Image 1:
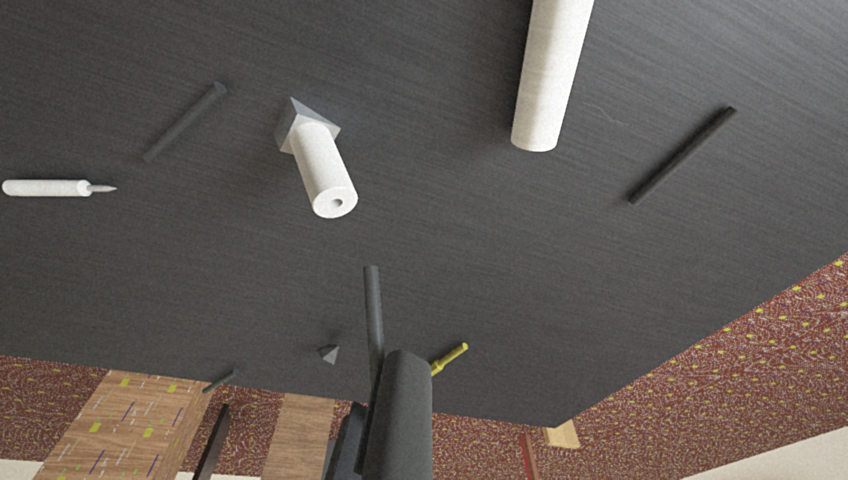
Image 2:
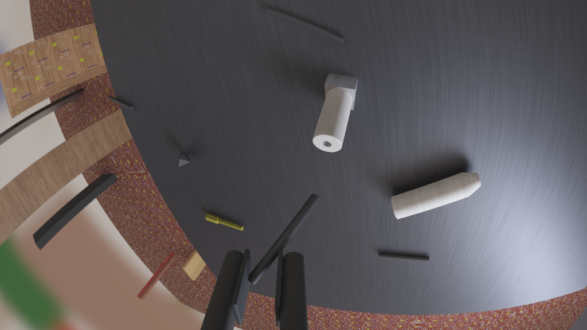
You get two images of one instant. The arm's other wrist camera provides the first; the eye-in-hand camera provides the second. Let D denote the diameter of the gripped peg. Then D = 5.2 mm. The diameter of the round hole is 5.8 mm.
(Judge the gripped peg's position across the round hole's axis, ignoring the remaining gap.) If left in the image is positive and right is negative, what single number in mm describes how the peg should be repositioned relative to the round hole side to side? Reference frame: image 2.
+2 mm
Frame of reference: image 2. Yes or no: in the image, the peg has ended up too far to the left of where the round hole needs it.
No
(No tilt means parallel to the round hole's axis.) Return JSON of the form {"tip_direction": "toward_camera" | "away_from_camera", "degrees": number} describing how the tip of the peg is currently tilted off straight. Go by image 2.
{"tip_direction": "away_from_camera", "degrees": 5}
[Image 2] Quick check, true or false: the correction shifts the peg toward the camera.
True
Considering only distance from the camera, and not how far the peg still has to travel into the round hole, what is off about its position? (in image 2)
It is too far from the camera
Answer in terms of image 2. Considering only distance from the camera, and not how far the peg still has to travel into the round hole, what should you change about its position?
Move it closer to the camera
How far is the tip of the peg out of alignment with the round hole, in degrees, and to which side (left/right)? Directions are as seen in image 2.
18 degrees, right
